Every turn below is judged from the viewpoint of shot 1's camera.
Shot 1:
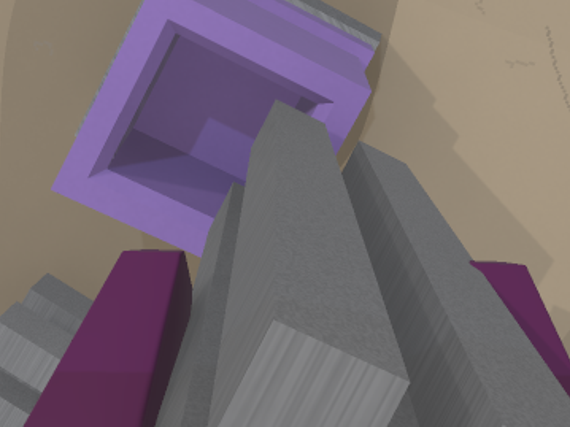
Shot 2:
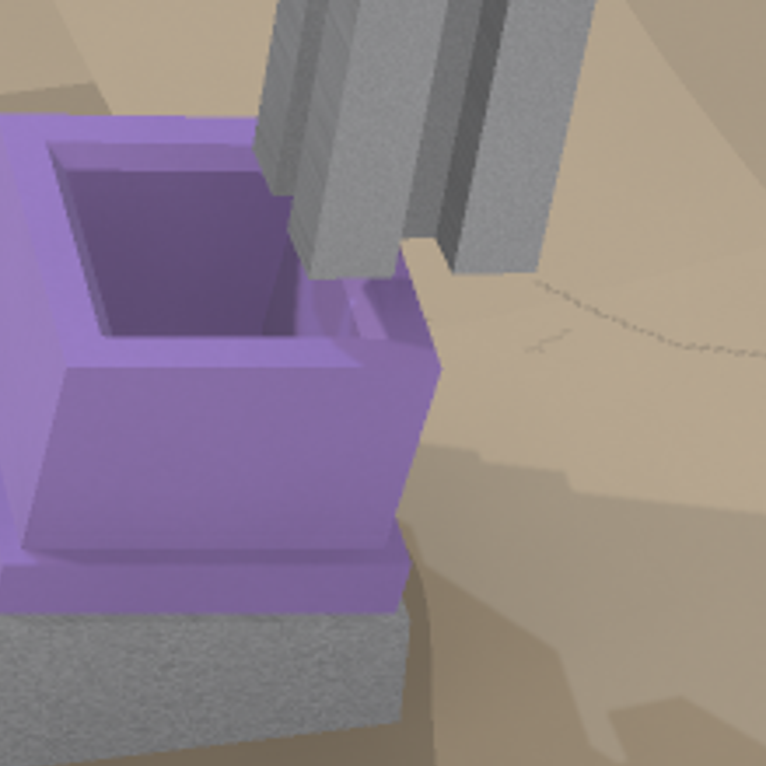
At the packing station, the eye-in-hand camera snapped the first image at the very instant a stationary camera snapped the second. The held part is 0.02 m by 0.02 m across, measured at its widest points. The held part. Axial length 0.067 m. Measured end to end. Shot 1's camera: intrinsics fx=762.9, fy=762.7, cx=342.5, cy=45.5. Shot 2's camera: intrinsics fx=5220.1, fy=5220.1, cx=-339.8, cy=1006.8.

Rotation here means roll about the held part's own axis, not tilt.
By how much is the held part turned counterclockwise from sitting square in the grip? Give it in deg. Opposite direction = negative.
-25
